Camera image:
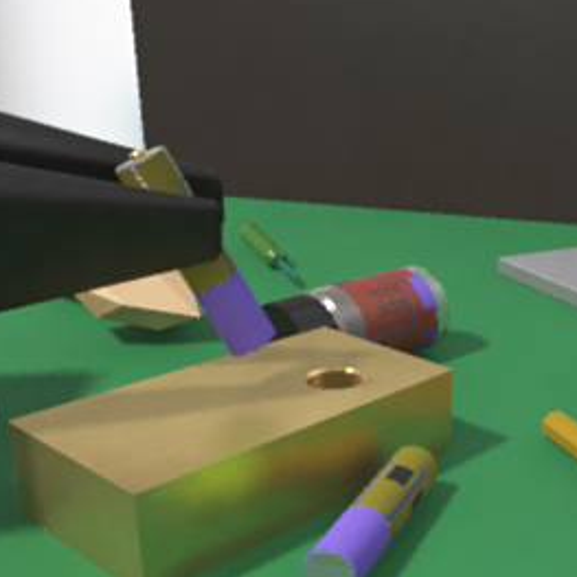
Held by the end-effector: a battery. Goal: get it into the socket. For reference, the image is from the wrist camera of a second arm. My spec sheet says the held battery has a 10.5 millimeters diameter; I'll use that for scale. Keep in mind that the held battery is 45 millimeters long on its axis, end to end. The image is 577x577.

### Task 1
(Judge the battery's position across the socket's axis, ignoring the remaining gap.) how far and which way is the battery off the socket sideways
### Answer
16.9 mm left
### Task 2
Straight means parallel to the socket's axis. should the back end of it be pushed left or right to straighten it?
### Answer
right
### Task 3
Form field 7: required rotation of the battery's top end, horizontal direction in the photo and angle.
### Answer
Right, 26°
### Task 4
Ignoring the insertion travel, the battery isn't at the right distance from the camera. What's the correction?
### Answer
Move it farther from the camera.
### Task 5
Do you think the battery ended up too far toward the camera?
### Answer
Yes
